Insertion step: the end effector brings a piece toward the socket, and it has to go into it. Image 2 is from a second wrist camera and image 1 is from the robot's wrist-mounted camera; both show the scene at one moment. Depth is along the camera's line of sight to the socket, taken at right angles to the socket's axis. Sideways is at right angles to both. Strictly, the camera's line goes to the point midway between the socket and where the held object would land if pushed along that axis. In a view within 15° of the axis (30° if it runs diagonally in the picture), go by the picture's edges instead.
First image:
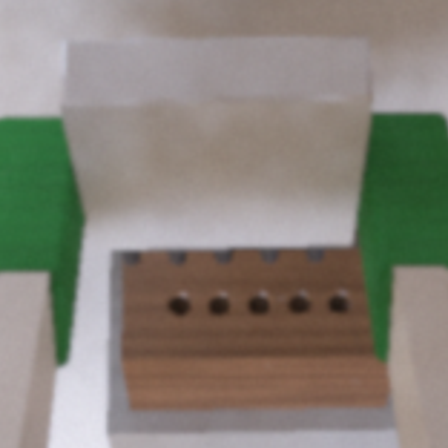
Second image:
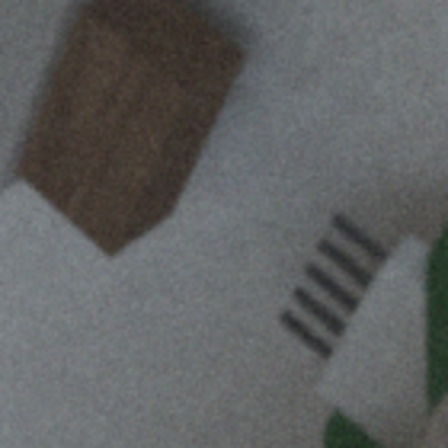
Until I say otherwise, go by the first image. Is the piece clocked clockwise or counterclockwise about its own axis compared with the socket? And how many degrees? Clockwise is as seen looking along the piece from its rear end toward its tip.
0 degrees
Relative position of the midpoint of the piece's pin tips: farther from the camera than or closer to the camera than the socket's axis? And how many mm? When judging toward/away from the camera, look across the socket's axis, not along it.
closer, 3.3 mm
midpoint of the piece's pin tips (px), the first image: (223, 256)
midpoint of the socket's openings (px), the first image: (259, 303)
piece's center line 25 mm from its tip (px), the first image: (217, 101)
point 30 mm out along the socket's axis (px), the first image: (266, 151)
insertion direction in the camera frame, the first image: [-0.01, 0.43, 0.90]
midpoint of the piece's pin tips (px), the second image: (307, 267)
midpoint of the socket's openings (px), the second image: (178, 157)
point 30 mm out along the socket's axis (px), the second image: (401, 346)
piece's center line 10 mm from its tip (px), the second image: (387, 333)
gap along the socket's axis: 18.6 mm
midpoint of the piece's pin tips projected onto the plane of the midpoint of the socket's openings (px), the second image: (168, 149)
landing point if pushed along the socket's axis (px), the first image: (224, 339)
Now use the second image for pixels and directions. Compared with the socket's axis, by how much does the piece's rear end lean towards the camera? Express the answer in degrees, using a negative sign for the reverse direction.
1
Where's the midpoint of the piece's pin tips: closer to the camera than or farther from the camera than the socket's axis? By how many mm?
closer, 4.5 mm
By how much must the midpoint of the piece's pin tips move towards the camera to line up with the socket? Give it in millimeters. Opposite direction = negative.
-4.5
